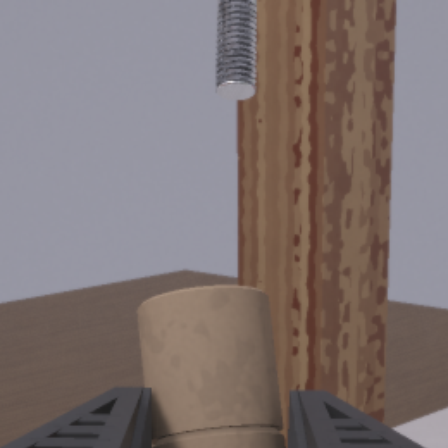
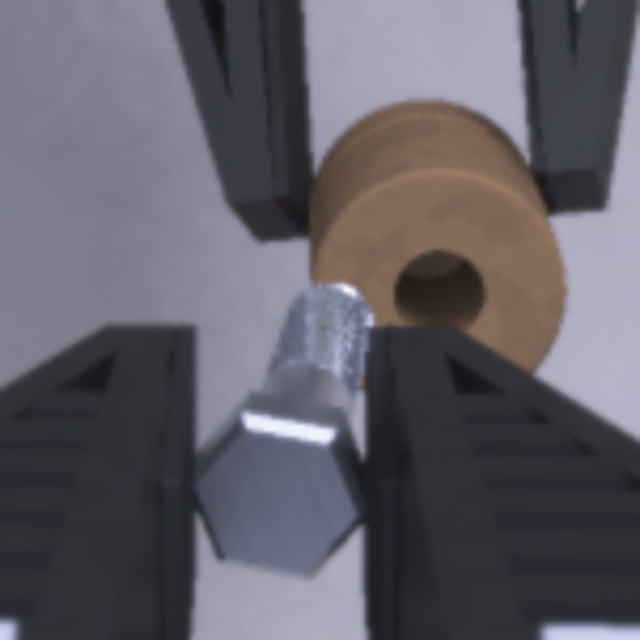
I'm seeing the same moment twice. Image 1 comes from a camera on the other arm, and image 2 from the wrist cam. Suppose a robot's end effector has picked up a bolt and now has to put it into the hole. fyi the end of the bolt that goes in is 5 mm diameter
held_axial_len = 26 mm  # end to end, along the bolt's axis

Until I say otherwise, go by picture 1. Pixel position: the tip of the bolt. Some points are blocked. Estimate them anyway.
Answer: [235, 92]
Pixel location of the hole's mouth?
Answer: [202, 301]
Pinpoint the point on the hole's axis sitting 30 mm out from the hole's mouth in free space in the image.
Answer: [178, 71]
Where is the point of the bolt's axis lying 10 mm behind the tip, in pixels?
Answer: [236, 16]
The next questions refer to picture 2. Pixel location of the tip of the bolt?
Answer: [330, 323]
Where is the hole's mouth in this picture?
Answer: [439, 294]
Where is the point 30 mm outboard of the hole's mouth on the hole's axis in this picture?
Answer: [466, 436]
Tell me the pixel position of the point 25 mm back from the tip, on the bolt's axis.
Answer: [278, 493]
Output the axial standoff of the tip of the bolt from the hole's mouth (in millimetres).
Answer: 24.1 mm
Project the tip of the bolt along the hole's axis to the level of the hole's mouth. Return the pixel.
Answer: [325, 222]
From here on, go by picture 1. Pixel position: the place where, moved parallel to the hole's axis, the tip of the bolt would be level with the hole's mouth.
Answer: [257, 285]
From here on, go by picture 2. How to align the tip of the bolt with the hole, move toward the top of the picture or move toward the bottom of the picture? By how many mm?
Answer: Down, 4.7 mm
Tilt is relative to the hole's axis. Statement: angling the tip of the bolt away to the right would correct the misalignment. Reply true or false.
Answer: false
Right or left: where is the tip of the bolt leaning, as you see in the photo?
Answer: right
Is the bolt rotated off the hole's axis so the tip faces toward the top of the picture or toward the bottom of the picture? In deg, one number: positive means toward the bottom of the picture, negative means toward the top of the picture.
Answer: -3.7
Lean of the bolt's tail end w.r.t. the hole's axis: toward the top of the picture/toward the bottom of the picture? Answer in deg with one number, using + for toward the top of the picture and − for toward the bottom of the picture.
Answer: -3.7
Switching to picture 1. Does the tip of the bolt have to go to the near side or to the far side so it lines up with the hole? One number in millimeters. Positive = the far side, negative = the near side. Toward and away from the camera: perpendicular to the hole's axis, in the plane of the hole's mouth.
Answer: 5.3
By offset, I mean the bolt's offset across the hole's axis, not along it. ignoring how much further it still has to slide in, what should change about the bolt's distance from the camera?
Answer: make it farther
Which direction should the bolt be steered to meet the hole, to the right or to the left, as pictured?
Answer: It should be steered to the left.
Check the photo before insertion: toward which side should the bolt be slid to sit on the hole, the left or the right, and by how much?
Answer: The left, 6.8 mm
